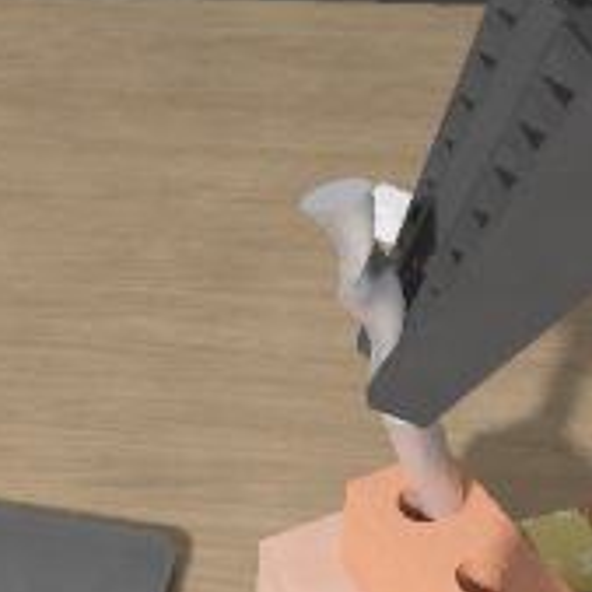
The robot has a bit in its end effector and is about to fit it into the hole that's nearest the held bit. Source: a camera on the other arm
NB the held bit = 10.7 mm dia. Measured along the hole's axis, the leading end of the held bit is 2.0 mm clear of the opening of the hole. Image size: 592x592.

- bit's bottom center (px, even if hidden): (440, 499)
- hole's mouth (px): (421, 503)
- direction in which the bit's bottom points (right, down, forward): [0.31, 0.43, 0.85]
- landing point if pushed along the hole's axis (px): (439, 504)

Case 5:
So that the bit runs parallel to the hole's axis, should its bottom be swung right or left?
left

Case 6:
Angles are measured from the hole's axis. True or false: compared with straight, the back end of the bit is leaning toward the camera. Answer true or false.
true
